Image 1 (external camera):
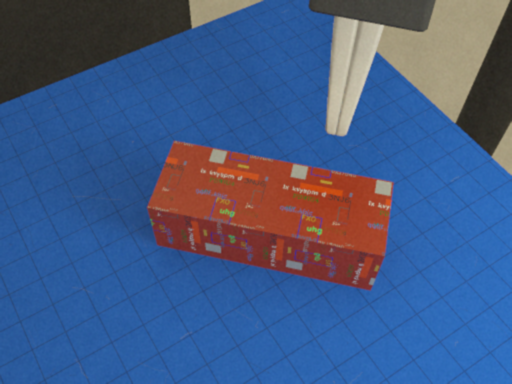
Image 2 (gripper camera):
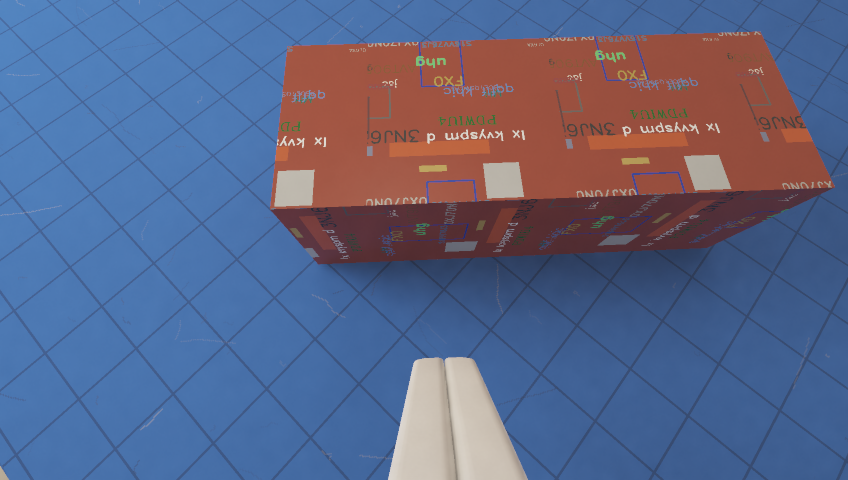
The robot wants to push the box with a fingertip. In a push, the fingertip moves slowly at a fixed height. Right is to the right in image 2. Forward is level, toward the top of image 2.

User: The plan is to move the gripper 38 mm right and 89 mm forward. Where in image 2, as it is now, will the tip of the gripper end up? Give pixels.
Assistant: [555, 84]

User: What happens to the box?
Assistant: It slides along with almost no turn.
